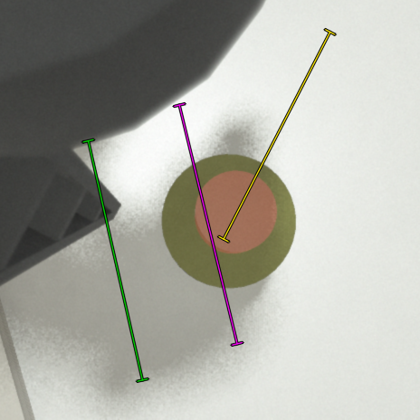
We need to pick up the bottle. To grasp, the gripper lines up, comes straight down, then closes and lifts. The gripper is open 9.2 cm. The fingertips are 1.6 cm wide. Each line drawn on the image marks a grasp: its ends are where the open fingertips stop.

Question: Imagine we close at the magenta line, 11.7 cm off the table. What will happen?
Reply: It's held firmly, and lifts cleanly.
